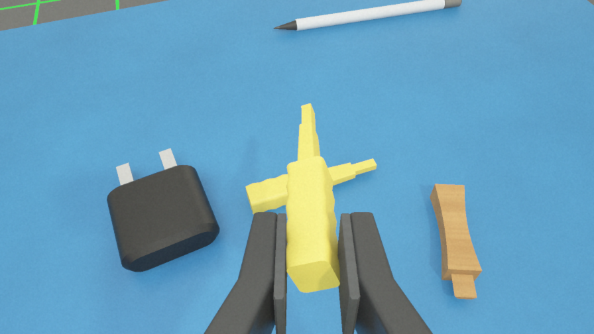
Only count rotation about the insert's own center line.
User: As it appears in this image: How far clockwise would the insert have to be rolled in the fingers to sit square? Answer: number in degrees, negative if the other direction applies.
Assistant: +20
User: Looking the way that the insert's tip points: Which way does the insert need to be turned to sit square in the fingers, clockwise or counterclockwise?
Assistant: Clockwise
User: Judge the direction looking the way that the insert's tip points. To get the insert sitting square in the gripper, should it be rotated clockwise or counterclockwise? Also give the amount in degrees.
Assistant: 20° clockwise
